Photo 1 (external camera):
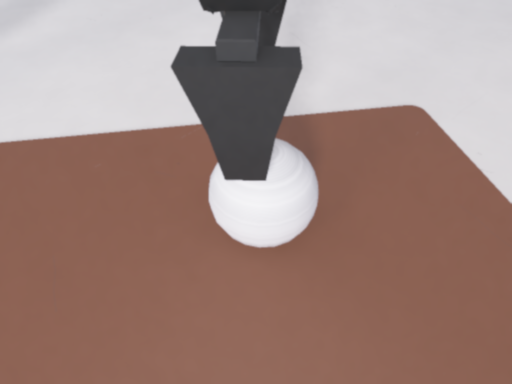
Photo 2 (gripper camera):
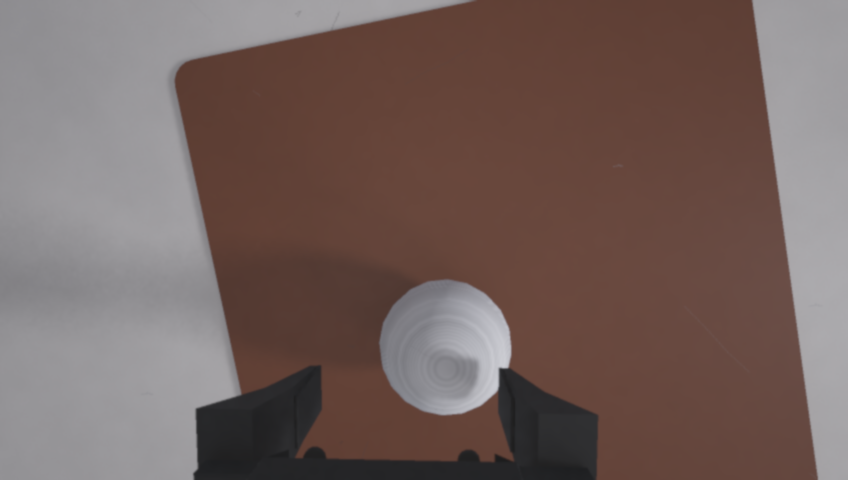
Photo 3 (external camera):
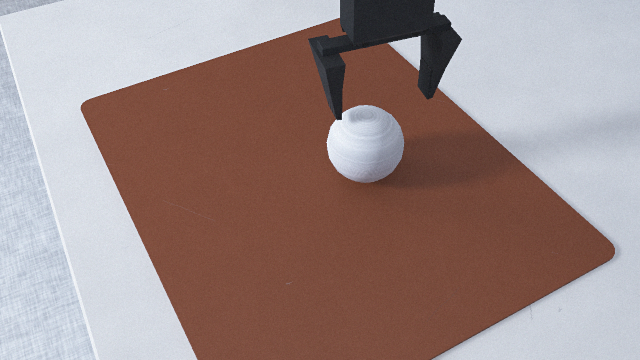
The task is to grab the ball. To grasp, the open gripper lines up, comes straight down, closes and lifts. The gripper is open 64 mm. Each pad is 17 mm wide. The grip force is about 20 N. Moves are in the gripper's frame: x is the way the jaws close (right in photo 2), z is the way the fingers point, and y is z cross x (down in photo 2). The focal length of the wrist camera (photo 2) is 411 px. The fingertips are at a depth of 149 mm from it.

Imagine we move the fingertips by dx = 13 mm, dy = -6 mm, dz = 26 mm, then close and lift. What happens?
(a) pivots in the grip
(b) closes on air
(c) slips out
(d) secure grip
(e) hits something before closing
d

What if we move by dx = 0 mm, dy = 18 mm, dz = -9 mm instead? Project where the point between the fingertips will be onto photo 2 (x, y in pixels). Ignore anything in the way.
(407, 451)
